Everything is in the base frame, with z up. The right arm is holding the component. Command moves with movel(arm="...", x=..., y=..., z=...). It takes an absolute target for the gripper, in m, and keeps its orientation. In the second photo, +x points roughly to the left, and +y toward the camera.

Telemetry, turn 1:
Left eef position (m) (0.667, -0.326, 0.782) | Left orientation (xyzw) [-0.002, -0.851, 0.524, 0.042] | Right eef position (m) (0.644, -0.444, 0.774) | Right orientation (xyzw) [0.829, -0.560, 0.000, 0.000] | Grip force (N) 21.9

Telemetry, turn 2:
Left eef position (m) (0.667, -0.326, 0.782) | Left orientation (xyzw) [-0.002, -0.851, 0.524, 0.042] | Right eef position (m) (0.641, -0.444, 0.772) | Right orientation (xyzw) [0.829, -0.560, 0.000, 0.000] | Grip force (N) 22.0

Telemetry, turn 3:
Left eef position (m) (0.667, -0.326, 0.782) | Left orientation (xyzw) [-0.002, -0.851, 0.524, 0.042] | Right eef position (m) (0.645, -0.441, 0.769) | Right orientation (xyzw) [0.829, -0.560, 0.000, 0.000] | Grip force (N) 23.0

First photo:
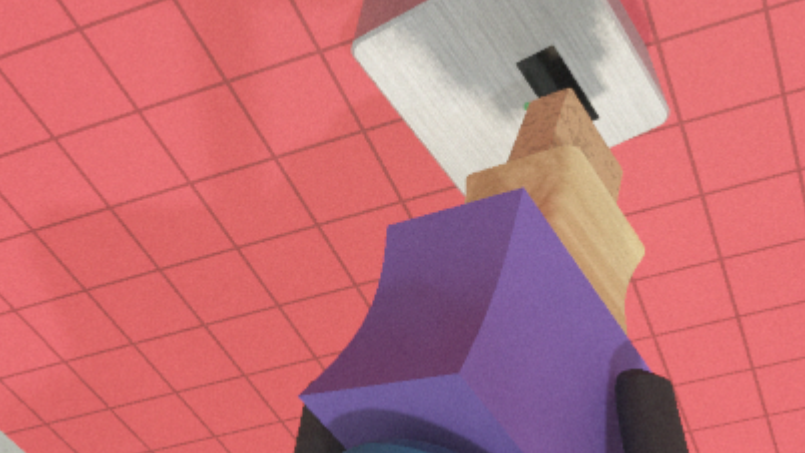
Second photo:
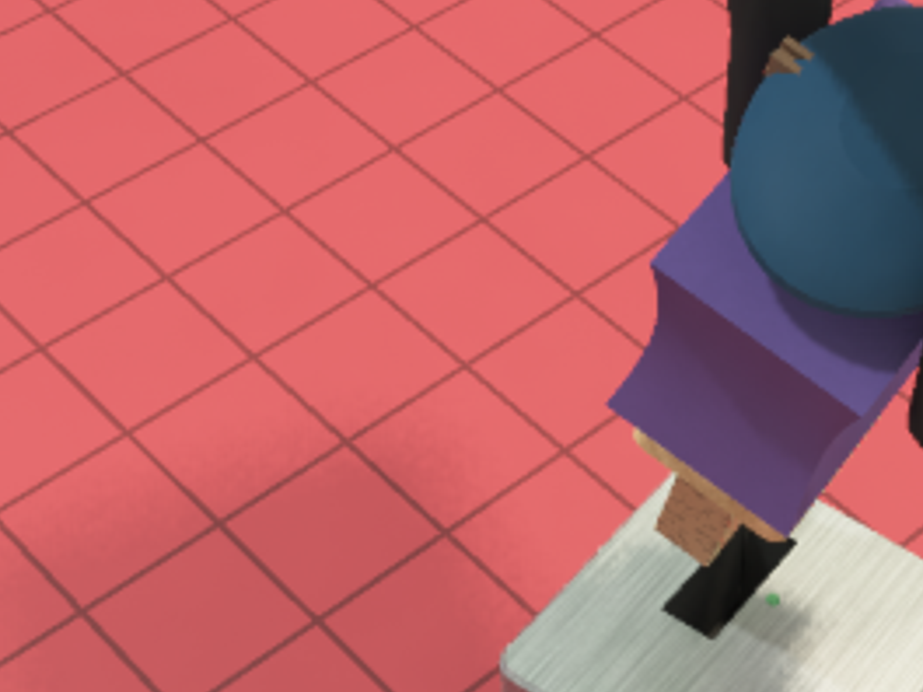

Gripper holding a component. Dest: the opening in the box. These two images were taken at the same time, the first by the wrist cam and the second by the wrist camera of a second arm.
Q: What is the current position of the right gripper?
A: (0.645, -0.441, 0.769)
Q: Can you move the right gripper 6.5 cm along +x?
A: movel(arm="right", x=0.710, y=-0.441, z=0.769)
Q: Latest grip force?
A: 23.0 N
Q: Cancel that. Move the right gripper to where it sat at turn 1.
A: movel(arm="right", x=0.644, y=-0.444, z=0.774)
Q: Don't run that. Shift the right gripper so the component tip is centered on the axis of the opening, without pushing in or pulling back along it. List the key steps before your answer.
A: Now at (0.645, -0.441, 0.769)
Move by (-0.002, 0.001, 0.000)
x: 0.645 - 0.002 = 0.643
y: -0.441 + 0.001 = -0.440
z: 0.769 + 0.000 = 0.769
Answer: movel(arm="right", x=0.643, y=-0.440, z=0.769)
